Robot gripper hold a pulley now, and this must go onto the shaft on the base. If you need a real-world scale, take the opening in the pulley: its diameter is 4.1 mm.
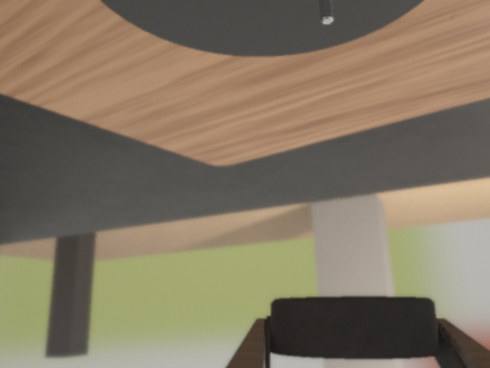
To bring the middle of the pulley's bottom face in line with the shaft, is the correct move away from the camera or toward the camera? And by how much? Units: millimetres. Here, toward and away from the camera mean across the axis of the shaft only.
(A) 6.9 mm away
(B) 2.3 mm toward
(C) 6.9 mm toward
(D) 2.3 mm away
C

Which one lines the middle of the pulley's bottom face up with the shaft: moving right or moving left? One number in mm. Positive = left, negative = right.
-0.8

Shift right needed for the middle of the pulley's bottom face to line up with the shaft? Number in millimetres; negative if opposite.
0.8

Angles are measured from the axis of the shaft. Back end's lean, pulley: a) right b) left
b

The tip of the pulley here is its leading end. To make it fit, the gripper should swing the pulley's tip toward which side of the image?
Left
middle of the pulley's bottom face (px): (350, 298)
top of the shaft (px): (327, 21)
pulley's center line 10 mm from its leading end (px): (353, 349)
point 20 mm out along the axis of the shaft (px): (334, 97)
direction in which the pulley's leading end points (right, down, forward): [0.00, -0.95, 0.32]
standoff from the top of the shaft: 63.7 mm
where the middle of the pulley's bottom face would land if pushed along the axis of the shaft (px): (325, 37)
